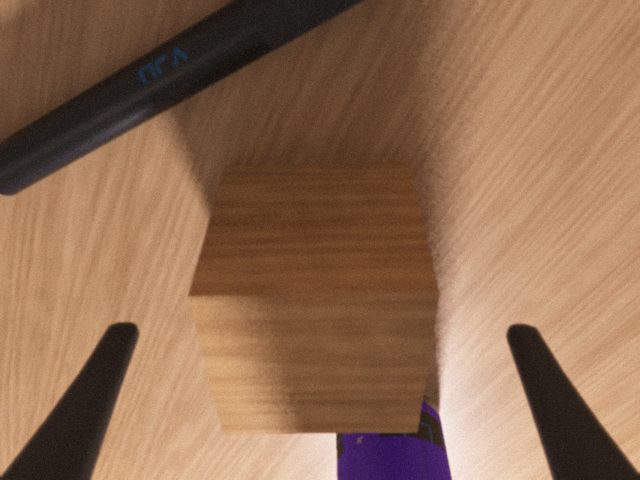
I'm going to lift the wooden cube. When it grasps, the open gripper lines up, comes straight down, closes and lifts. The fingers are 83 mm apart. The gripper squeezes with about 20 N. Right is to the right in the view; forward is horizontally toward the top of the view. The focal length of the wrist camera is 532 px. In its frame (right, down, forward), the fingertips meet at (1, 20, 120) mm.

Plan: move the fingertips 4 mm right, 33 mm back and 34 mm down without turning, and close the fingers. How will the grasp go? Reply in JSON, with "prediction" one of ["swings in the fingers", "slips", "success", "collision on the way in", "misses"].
{"prediction": "success"}
